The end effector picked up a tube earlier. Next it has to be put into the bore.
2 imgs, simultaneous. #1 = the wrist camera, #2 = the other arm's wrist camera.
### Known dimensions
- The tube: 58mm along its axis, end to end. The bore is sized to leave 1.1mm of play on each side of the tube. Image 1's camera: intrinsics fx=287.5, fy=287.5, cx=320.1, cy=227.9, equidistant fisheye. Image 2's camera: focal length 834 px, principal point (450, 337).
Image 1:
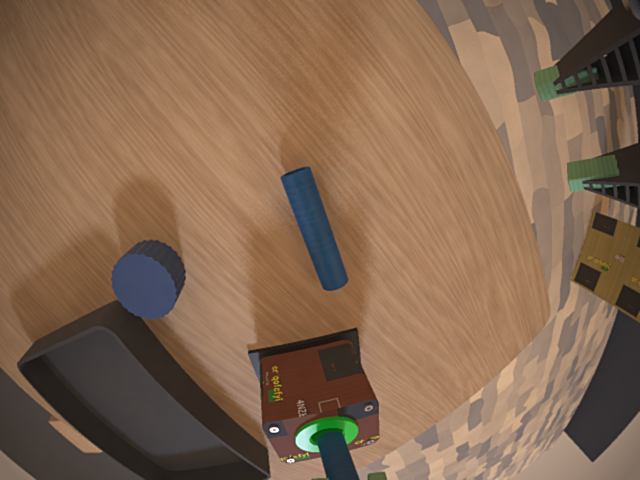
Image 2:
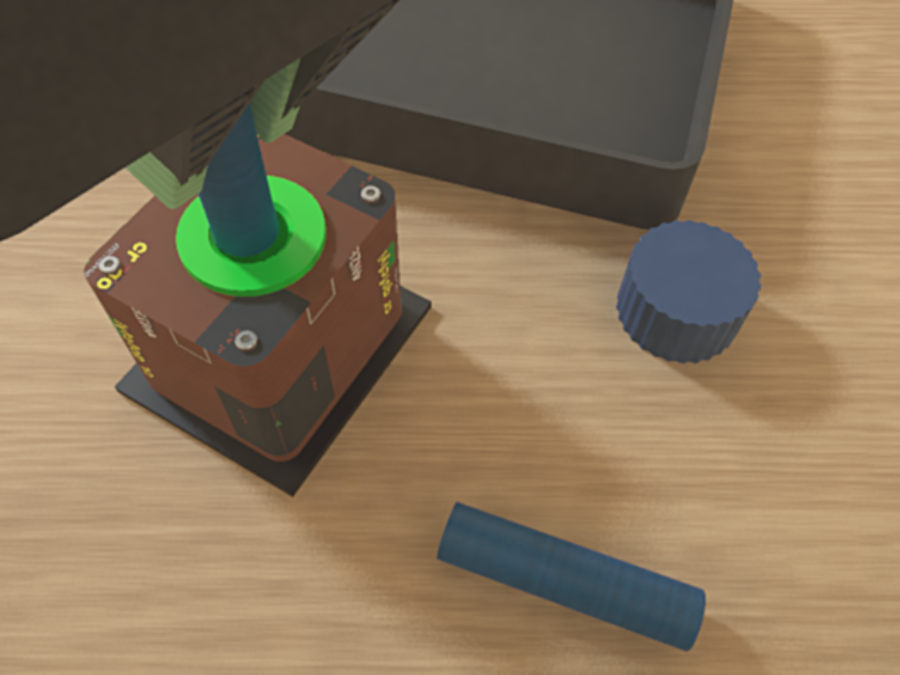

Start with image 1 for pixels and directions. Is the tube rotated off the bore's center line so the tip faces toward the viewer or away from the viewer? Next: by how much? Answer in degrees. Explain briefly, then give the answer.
Tip at (330, 439)
20 mm back along its center line: (340, 471)
If it were straight, that would be at (339, 472)
The difference has a component of 0.4 px toward the viewer
At about 0.77 px/mm, that's 0.4 / 0.77 = 0.5 mm
Its tail end leans asin(0.5 / 20) = 1° that way, so its tip points away from the viewer
So: Away, 1°

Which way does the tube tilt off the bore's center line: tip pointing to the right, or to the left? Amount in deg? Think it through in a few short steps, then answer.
Tip at (330, 439)
20 mm back along its center line: (340, 471)
If it were straight, that would be at (339, 472)
The difference has a component of 1.1 px to the right
At about 2.22 px/mm, that's 1.1 / 2.22 = 0.5 mm
Its tail end leans asin(0.5 / 20) = 1° that way, so its tip points to the left
So: Left, 1°

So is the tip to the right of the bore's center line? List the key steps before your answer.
Tip at (330, 439), bore at (327, 437)
Gap along the axis ≈ 1.4 mm
Pushed straight in, it lands at (329, 436)
Its miss has a component of 2.5 px to the right
Scale that way ≈ 2.01 px/mm
Offset = 2.5 / 2.01 = 1.2 mm
So: Yes
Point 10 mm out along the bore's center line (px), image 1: (331, 453)
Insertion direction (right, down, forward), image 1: [-0.19, -0.29, 0.94]
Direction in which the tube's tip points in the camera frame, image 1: [-0.21, -0.26, 0.94]
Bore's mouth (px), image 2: (251, 230)
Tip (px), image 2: (246, 229)
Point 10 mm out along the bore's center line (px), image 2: (242, 199)
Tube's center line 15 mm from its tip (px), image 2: (232, 183)
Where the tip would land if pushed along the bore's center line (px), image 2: (247, 233)
